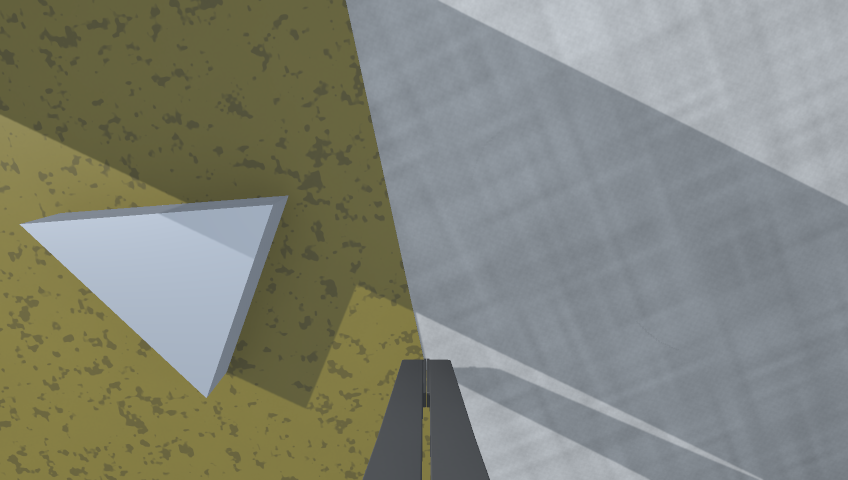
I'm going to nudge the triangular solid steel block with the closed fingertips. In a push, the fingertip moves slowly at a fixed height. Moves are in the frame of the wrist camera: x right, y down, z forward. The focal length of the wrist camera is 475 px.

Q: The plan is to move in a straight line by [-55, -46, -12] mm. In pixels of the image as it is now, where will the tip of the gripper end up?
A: [240, 218]

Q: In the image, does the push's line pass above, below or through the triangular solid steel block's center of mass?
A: Above it

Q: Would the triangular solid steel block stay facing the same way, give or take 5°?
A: No.

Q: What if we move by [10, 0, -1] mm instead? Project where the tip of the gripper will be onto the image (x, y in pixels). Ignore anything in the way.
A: [458, 365]

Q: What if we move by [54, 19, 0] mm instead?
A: [596, 425]

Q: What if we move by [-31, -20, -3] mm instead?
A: [326, 304]
